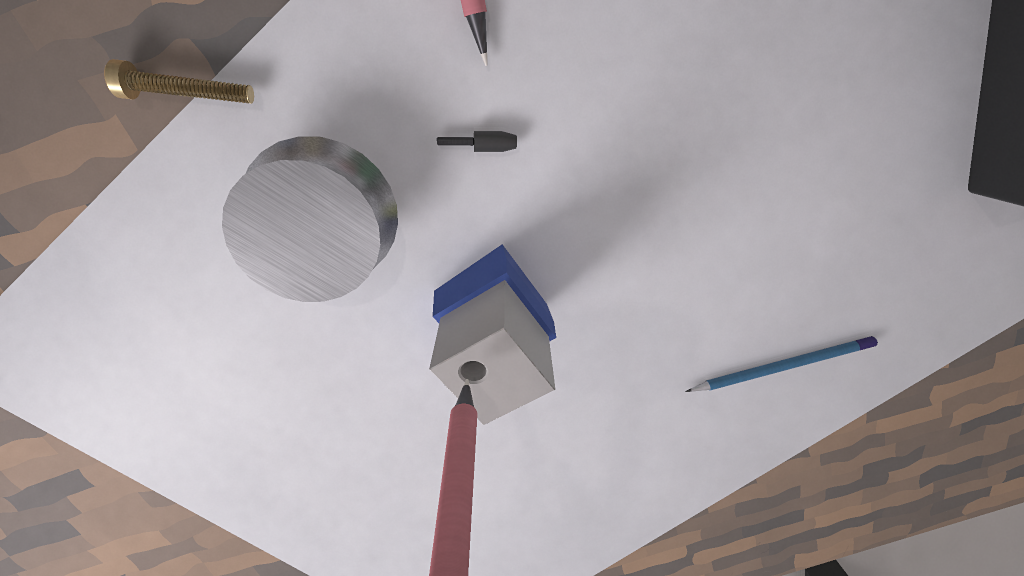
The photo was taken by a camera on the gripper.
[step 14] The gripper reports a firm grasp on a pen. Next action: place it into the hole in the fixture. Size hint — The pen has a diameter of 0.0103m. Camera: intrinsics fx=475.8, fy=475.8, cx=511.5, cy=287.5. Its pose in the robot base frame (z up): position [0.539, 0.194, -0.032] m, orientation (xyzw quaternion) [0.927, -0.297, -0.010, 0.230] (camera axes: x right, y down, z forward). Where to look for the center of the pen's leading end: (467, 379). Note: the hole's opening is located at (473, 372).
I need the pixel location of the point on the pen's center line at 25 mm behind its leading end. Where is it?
(463, 421)
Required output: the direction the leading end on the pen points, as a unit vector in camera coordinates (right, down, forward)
[-0.03, -0.45, 0.89]
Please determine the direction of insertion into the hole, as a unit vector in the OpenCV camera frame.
[-0.01, -0.50, 0.87]
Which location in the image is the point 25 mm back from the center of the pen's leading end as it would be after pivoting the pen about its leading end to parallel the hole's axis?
(462, 424)
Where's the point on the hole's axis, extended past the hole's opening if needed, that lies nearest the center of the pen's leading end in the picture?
(471, 385)
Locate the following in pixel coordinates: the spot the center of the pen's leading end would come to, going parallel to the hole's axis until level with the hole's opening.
(468, 366)
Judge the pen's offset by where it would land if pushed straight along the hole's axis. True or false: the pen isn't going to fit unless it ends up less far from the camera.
False
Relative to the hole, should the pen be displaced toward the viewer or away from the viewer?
Away from the viewer
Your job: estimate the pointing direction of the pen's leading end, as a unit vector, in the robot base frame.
[0.09, -0.04, -1.00]
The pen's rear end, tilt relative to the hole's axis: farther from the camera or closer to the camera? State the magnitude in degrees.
4° closer
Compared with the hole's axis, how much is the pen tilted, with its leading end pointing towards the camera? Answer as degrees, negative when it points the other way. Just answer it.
-4
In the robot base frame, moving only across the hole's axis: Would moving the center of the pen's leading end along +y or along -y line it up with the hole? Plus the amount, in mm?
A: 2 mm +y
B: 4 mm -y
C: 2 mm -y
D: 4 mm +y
B
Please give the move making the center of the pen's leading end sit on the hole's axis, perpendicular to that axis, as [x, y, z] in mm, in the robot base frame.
[-0.3, -3.8, 0.0]
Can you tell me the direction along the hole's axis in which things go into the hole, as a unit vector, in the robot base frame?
[0.13, 0.00, -0.99]
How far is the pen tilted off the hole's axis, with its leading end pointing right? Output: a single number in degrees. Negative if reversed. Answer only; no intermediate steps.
-1
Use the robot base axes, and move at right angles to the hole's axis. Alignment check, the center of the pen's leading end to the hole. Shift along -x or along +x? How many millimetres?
0 mm
